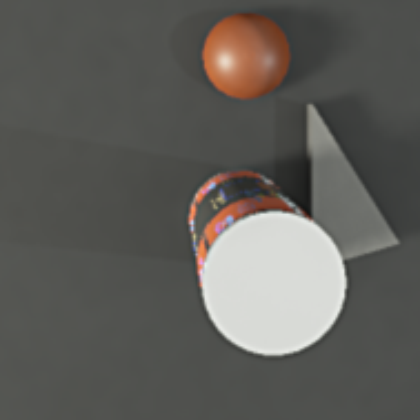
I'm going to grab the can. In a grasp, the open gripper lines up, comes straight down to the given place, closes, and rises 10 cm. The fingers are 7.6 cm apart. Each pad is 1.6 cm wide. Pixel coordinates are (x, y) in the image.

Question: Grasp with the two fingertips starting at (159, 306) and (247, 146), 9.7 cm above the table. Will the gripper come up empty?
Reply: Yes.
